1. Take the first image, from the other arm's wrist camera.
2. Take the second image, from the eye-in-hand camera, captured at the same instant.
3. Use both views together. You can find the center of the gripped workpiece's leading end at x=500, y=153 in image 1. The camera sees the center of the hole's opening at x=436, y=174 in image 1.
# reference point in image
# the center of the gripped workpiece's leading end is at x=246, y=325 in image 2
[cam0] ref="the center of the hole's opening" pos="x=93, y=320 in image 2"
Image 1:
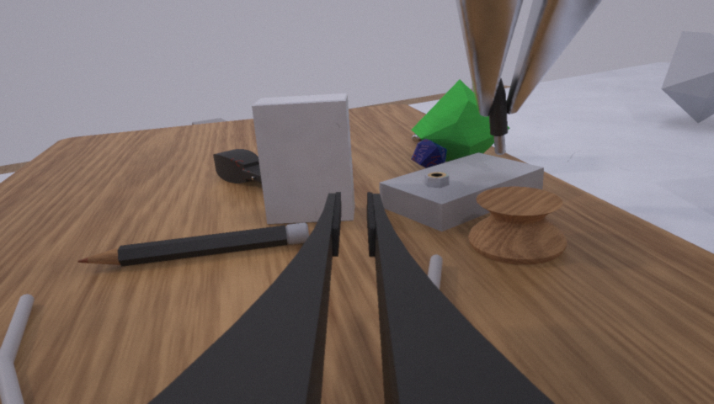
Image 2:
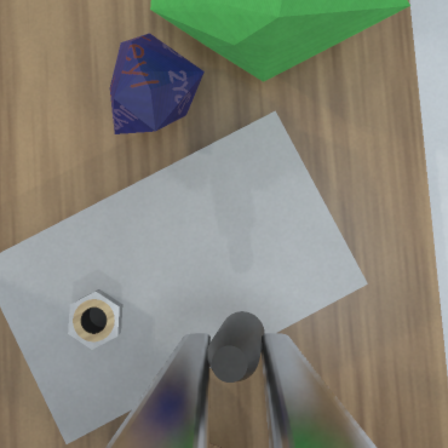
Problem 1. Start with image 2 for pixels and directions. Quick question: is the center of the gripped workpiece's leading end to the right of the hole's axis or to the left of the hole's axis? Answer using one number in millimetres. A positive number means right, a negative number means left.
34.5
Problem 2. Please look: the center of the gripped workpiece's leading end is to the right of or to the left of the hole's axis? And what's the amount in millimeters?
34.5 mm right
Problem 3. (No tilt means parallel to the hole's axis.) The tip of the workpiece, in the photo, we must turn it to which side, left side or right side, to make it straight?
left
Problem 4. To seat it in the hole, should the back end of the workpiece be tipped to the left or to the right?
right
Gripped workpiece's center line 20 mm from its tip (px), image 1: x=498, y=116
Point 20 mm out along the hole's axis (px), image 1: x=436, y=137
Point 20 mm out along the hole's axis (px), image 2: x=75, y=334
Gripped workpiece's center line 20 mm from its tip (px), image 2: x=239, y=342
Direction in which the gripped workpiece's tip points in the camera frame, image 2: [0.11, 0.08, 0.99]
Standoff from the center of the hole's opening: 7.9 mm
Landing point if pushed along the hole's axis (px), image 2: x=245, y=320
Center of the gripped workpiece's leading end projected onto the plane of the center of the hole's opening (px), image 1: x=499, y=168
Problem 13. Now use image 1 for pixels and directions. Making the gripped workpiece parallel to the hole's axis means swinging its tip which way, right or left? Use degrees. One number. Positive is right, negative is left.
-6
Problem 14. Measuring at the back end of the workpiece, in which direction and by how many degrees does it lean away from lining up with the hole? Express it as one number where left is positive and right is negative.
+6°
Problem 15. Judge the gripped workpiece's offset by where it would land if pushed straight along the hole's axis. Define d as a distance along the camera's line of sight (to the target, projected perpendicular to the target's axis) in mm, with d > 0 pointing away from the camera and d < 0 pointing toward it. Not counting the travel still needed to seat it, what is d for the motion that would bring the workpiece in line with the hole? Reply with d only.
-12.4
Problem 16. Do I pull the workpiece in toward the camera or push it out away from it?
Pull it in toward the camera, 12.4 mm.
